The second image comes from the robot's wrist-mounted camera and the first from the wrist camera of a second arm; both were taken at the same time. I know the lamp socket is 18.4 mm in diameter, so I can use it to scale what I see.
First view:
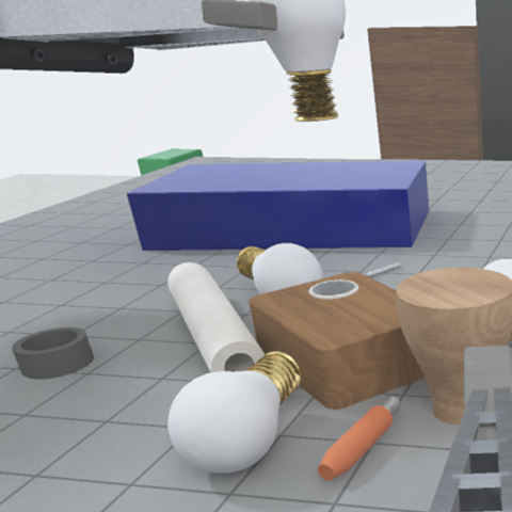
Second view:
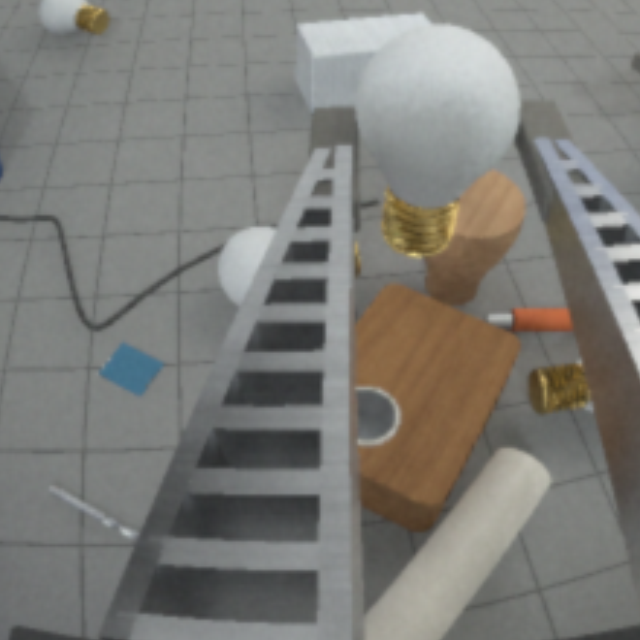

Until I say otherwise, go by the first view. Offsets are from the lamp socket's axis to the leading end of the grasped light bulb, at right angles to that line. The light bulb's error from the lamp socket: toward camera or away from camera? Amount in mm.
Toward camera, 11.4 mm.

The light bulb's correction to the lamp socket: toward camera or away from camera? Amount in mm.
Away from camera, 11.4 mm.

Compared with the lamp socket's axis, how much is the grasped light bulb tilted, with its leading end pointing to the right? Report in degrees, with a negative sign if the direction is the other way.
2

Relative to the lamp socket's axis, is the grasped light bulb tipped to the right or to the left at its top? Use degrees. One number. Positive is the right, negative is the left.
-2

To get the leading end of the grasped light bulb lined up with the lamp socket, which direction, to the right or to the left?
Left

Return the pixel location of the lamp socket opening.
(333, 288)

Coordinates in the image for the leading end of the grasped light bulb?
(317, 119)

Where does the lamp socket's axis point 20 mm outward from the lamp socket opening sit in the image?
(326, 243)

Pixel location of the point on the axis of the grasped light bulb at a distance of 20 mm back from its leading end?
(307, 60)

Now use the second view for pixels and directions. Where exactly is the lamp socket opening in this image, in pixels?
(366, 414)

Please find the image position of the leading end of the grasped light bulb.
(416, 233)

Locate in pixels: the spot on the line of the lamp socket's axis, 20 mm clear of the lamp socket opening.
(370, 380)

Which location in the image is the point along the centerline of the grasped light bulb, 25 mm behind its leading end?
(430, 152)

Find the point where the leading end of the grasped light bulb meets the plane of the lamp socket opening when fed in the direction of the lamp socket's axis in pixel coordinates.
(389, 389)

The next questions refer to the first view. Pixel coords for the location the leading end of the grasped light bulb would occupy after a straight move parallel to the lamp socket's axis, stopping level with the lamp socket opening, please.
(342, 296)
